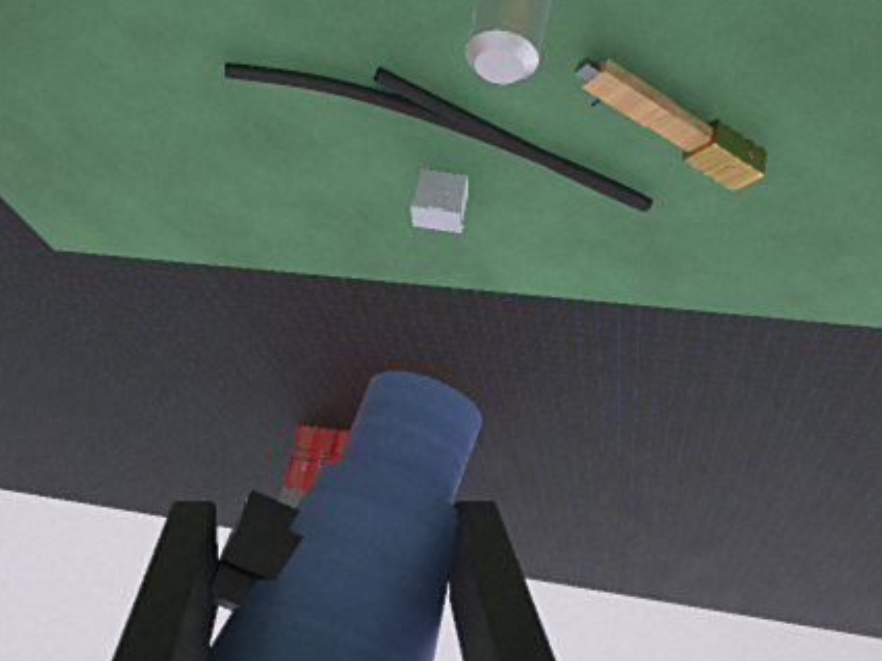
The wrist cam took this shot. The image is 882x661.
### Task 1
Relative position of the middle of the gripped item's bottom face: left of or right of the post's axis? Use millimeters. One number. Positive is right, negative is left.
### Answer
0.1

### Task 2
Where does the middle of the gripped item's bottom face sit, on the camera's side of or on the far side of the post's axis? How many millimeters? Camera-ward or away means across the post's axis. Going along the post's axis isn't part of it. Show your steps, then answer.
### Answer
Leading end at (426, 401), post at (499, 67)
Gap along the axis ≈ 61.0 mm
Pushed straight on, it lands at (502, 58)
Its miss has a component of 9.1 px towards the camera
Scale that way ≈ 4.05 px/mm
Offset = 9.1 / 4.05 = 2.2 mm
Answer: 2.2 mm to the camera's side

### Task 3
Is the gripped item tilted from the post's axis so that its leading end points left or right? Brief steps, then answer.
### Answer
Leading end at (426, 401)
30 mm back along its center line: (357, 580)
If it were straight, that would be at (384, 590)
The difference has a component of 28.7 px left
At about 6.84 px/mm, that's 28.7 / 6.84 = 4.2 mm
Its back end leans asin(4.2 / 30) = 8° that way, so its leading end points right
Answer: Right

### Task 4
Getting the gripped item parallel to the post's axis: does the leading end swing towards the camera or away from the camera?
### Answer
Towards

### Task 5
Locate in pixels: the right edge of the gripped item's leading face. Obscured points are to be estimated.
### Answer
(482, 421)

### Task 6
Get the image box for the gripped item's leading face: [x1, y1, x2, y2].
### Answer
[371, 369, 482, 430]

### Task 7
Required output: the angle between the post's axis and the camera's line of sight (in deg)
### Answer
53

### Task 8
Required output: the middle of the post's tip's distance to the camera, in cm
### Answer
19.0 cm

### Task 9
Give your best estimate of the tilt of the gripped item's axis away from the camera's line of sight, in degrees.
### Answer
67

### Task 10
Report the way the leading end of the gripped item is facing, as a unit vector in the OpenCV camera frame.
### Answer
[0.35, -0.90, 0.25]

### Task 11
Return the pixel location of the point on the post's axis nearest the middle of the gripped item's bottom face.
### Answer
(424, 406)
